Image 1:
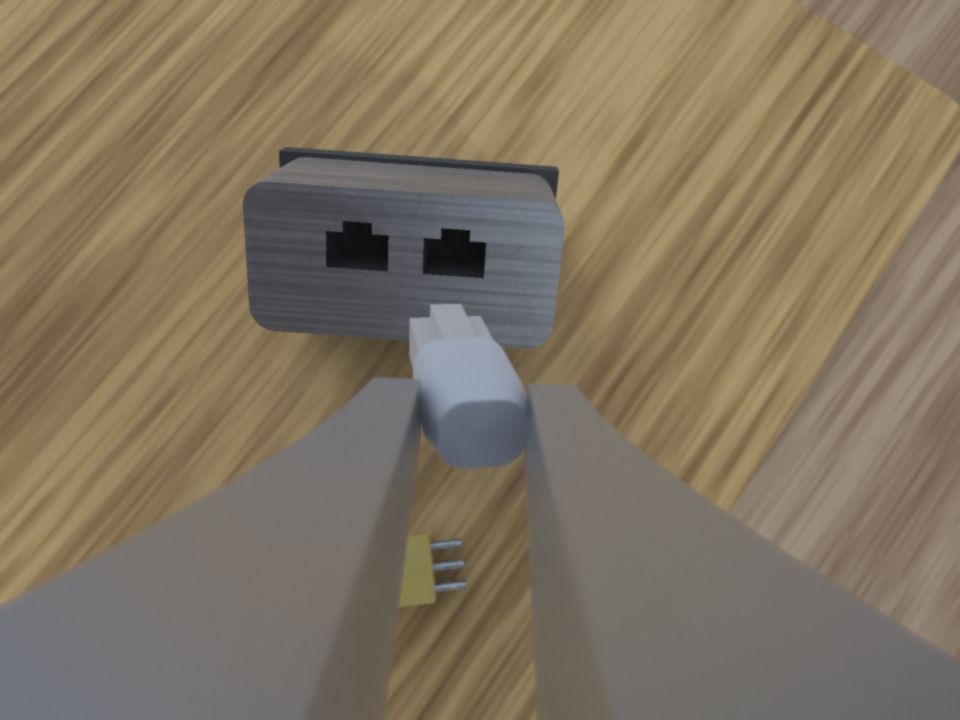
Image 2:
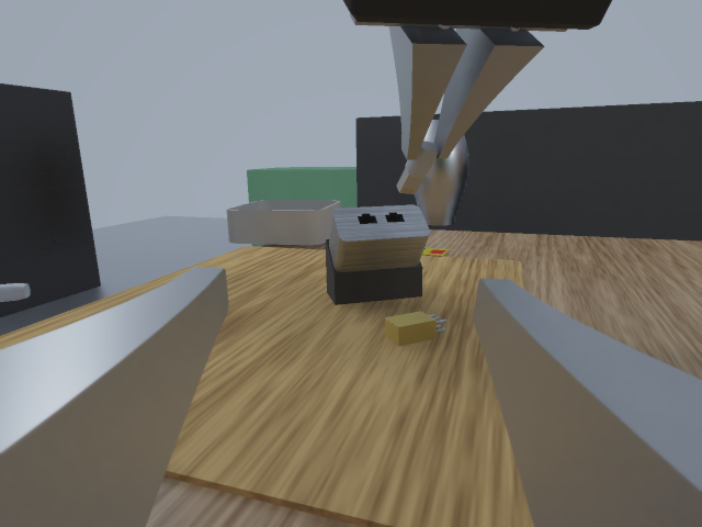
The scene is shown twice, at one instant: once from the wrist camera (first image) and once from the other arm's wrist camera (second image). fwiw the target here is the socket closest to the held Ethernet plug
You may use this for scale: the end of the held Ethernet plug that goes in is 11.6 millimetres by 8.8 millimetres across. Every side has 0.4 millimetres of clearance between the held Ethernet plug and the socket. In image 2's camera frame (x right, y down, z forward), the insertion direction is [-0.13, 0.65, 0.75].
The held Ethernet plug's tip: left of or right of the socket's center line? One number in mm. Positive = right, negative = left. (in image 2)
+2.1
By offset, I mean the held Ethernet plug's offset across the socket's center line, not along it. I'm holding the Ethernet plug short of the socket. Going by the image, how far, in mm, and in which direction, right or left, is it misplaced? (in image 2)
2.1 mm, right
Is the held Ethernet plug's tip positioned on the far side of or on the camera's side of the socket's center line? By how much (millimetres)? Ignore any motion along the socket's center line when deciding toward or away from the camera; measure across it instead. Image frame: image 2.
Camera's side, 4.4 mm
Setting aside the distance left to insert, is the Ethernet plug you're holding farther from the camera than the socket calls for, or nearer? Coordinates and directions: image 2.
Nearer
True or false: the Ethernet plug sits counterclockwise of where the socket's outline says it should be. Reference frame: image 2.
True.
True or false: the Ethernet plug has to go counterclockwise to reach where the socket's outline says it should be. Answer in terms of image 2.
False.
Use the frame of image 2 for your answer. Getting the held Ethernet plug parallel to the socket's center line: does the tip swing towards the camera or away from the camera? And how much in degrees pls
Away, 6°
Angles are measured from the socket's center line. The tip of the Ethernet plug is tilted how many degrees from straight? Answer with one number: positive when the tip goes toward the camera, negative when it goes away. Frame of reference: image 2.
+6°
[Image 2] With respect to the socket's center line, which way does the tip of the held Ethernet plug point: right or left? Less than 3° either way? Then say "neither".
Left
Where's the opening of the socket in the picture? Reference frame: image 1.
(454, 258)
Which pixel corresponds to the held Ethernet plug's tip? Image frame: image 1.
(444, 335)
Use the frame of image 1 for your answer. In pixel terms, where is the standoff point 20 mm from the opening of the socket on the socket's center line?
(449, 290)
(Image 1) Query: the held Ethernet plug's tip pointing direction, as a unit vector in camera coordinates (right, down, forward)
[-0.18, -0.41, 0.90]
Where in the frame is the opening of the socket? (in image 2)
(394, 218)
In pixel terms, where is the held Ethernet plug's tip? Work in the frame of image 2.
(405, 190)
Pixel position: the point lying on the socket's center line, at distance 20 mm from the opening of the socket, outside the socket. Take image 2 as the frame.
(400, 195)
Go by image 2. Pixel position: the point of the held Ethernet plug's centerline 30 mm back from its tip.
(426, 150)
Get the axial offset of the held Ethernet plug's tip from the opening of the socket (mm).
28.7 mm
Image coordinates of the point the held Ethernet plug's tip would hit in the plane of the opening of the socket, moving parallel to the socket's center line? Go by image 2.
(396, 223)
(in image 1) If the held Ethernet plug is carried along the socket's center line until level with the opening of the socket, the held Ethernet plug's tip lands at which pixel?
(452, 282)
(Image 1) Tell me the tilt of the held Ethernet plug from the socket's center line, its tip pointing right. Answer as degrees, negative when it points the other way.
-11
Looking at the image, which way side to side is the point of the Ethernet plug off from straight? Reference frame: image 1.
Left
